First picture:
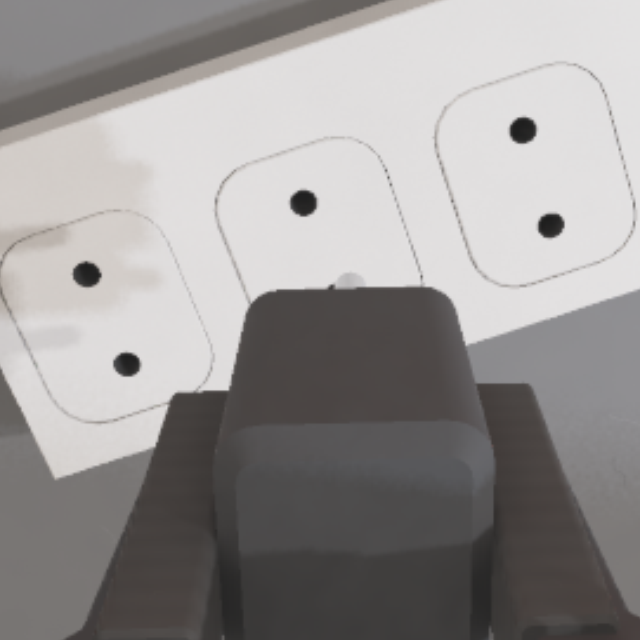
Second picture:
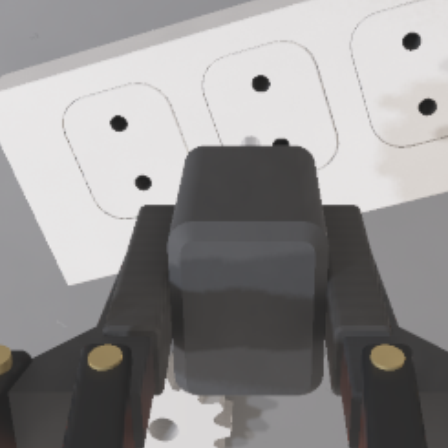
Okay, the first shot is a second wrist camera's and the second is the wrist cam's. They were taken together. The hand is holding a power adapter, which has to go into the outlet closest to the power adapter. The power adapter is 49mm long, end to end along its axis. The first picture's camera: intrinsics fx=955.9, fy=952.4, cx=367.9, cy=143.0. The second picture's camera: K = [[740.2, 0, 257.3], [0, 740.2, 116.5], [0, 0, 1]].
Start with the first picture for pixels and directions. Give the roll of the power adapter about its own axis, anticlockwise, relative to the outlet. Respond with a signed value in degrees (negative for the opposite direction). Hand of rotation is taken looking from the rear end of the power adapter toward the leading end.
-17.3

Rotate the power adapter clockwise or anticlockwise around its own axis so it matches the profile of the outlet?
Anticlockwise

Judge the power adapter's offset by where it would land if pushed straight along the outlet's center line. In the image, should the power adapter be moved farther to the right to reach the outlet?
No

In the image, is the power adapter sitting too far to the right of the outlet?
Yes

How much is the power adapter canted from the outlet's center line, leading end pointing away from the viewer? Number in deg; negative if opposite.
-0.2

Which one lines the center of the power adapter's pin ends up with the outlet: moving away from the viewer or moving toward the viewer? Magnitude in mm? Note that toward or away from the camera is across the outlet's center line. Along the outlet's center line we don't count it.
Away, 0.4 mm

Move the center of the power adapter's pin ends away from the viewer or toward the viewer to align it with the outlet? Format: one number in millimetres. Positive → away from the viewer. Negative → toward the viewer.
+0.4

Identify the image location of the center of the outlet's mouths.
(321, 249)

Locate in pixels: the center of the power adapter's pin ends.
(351, 346)

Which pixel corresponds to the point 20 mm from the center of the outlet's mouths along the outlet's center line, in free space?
(323, 296)

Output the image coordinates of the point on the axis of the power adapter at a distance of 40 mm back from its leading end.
(355, 535)

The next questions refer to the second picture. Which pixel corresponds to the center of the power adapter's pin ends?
(250, 182)

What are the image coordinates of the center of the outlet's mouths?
(271, 115)

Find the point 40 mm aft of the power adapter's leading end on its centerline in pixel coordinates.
(248, 288)

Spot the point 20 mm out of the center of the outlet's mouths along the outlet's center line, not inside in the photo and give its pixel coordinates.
(269, 146)

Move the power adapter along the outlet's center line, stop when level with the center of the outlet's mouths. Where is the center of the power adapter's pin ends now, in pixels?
(257, 117)

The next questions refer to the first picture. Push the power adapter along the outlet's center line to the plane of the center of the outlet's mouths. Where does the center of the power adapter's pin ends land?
(341, 246)
